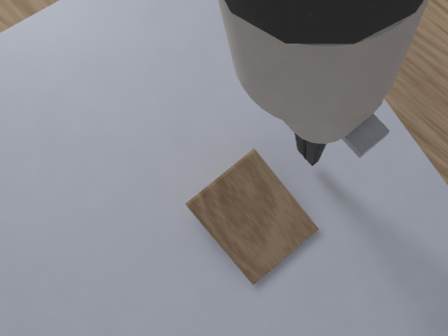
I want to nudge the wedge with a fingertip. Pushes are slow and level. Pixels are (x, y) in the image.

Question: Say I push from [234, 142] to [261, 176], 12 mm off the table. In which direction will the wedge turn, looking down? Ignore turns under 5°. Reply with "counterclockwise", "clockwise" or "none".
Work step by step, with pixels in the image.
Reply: In the image, it goes mostly down.
The center of mass is at [245, 208].
The push's line passes right of the center of mass.
Pushing down, right of the center of mass, turns it clockwise.
Answer: clockwise
